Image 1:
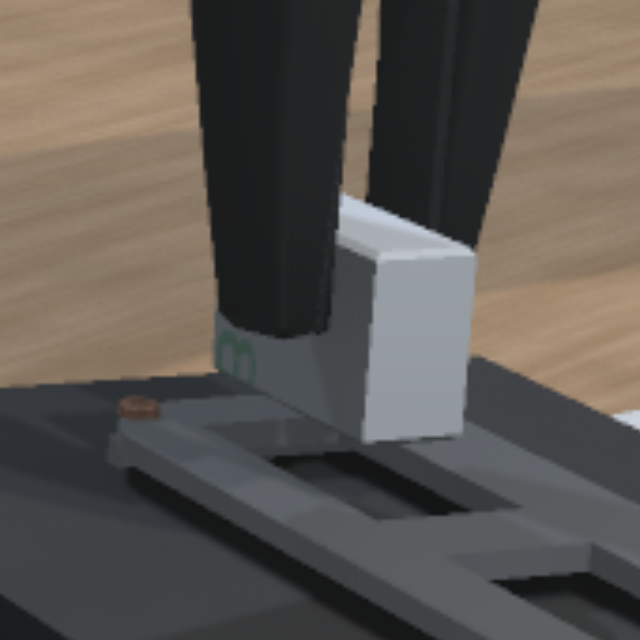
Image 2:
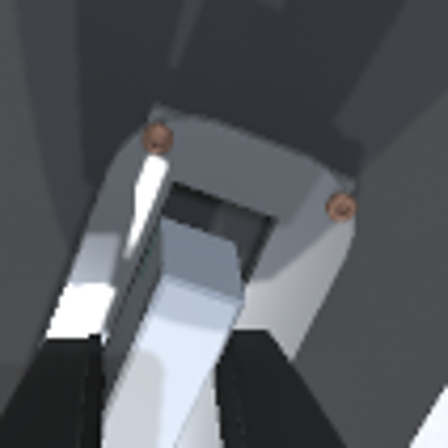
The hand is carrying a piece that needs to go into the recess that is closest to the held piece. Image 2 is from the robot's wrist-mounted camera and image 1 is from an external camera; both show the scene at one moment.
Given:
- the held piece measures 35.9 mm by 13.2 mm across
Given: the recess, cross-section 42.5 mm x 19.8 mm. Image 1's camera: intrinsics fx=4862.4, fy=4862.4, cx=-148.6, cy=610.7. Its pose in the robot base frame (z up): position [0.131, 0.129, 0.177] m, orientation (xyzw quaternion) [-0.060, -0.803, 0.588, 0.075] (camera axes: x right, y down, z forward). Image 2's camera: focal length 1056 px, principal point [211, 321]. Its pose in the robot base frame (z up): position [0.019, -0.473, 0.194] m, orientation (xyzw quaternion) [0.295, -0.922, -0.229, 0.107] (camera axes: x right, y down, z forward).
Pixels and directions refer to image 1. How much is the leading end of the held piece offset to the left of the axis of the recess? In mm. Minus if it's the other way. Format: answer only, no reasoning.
3.5
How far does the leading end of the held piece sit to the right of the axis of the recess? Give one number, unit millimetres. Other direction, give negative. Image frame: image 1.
-3.5
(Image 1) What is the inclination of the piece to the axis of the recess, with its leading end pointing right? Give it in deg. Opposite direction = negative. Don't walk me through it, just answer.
0
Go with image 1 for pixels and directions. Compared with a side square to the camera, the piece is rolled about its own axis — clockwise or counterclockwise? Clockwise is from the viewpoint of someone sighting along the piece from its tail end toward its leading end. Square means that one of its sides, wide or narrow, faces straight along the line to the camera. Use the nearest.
counterclockwise
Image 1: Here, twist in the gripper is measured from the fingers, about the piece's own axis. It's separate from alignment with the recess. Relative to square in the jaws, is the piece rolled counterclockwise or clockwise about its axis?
clockwise
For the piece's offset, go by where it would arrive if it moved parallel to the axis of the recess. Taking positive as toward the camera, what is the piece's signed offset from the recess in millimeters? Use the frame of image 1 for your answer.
+2.5 mm
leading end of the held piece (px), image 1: [333, 406]
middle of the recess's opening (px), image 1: [358, 465]
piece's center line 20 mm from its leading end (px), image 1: [346, 239]
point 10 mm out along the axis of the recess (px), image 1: [365, 384]
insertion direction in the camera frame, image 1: [-0.05, 0.95, 0.30]
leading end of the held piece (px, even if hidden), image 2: [158, 316]
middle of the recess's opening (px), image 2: [180, 302]
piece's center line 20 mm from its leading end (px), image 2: [160, 377]
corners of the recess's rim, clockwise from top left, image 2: [173, 180], [278, 219], [187, 410], [89, 379]
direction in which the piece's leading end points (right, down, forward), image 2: [-0.06, -0.48, 0.87]
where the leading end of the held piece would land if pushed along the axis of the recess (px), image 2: [158, 296]
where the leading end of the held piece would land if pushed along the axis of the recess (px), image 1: [328, 468]
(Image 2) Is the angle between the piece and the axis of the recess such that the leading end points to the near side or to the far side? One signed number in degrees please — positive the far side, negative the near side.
0
